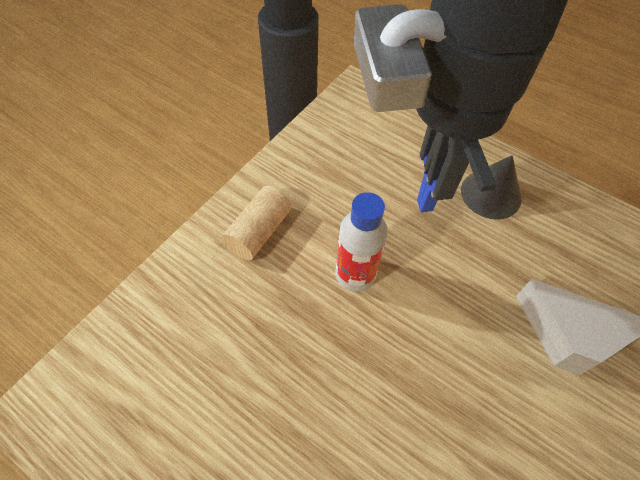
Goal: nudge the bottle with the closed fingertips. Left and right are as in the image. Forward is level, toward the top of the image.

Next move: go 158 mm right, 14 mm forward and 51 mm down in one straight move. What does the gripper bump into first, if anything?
Nothing
